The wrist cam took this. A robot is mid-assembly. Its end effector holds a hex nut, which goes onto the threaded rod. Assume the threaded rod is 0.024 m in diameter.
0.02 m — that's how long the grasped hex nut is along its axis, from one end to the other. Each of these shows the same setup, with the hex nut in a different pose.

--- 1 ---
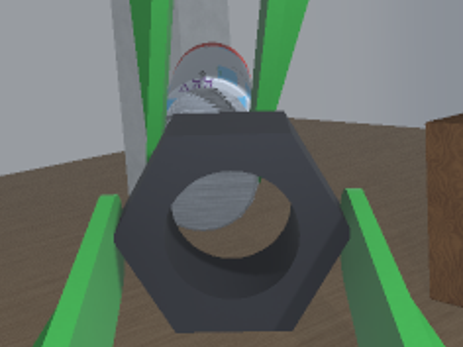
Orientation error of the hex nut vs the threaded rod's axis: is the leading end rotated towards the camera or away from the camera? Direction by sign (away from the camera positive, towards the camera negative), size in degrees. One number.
0
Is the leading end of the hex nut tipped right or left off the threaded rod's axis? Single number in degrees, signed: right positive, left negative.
0
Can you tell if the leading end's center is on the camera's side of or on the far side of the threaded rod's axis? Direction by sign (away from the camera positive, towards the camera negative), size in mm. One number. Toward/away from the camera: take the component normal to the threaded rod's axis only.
3.7
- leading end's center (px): [231, 202]

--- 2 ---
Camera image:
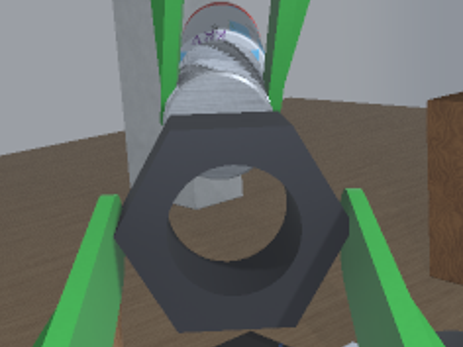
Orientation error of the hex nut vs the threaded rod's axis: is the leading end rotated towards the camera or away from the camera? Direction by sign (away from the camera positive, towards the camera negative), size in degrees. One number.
5
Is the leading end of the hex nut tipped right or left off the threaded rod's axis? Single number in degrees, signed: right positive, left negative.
-4
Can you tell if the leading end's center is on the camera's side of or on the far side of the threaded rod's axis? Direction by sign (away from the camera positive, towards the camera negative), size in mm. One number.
15.7
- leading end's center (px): [227, 204]

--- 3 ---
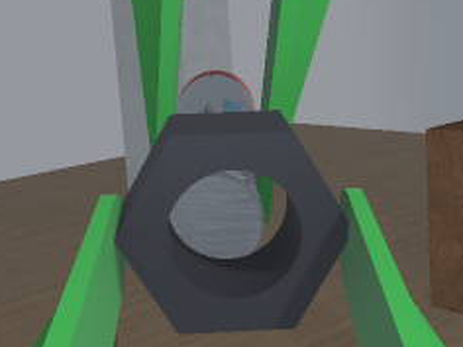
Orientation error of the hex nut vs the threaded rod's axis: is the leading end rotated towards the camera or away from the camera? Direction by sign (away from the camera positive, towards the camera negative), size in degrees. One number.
0
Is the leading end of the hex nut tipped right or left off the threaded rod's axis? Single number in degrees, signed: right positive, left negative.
-4
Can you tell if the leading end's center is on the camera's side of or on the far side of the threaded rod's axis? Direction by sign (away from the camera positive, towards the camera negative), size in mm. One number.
-5.6
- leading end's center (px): [227, 202]

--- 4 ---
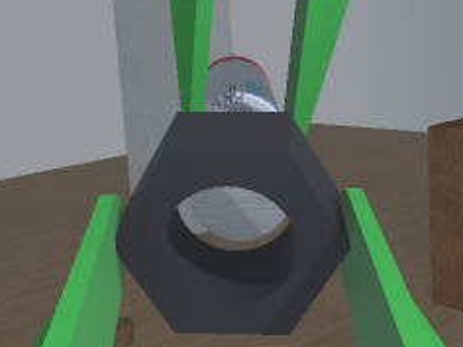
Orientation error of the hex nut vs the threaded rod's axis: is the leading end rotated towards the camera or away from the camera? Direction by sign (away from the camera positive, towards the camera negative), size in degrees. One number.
-9
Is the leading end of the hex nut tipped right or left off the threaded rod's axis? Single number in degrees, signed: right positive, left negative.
5
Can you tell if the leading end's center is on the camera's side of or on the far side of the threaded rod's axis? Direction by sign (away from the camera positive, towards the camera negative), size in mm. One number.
-2.7
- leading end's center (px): [235, 198]
